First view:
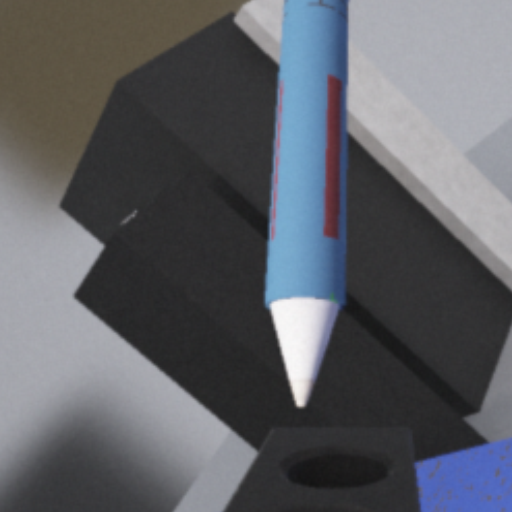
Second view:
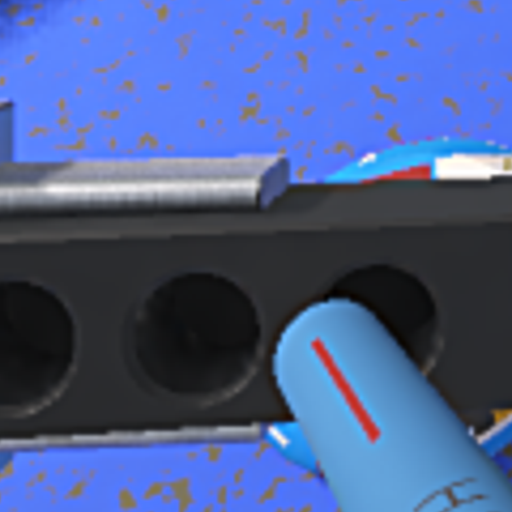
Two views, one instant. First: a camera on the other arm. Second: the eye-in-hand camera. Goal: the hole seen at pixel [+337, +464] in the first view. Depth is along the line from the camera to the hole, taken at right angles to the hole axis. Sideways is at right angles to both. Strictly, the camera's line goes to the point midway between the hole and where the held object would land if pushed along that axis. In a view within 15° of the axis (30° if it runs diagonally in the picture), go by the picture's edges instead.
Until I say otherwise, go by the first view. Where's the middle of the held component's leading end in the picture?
[301, 406]
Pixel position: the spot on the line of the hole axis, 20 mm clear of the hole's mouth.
[338, 365]
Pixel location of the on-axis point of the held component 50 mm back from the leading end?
[310, 167]
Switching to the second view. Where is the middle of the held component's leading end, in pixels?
[308, 320]
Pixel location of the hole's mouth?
[375, 327]
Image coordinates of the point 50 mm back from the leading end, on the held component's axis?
[378, 429]
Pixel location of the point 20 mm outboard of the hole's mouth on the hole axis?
[361, 369]
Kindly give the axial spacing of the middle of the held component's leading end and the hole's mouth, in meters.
0.0142 m
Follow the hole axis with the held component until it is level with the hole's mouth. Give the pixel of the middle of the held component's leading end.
[322, 294]
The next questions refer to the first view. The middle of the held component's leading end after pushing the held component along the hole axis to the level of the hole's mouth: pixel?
[301, 482]
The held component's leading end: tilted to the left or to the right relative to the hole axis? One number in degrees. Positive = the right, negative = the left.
-1
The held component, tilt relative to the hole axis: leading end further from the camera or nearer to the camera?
nearer
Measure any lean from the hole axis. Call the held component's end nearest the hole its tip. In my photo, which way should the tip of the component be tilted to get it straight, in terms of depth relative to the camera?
Away from the camera
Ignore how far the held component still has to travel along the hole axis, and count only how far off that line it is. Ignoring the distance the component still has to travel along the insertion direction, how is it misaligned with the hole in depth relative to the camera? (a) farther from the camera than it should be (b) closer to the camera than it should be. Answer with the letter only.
b
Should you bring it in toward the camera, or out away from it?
Out away from it
